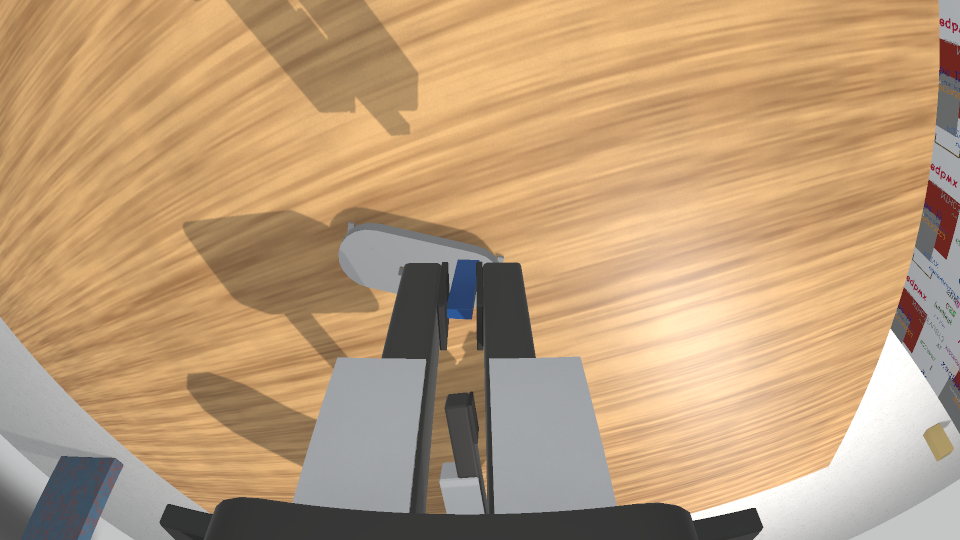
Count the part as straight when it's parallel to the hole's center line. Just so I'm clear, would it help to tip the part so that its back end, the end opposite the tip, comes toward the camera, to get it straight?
No
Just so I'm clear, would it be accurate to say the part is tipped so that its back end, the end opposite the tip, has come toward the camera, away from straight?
Yes
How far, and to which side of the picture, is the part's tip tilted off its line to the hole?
4.2° to the right
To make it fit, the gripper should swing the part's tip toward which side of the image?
Left
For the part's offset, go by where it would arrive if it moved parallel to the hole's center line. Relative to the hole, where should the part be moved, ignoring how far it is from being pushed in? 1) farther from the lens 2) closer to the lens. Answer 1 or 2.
1
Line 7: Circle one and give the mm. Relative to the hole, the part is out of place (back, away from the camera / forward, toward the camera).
Forward, toward the camera, 33.3 mm
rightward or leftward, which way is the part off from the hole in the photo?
rightward
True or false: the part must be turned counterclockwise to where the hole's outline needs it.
False
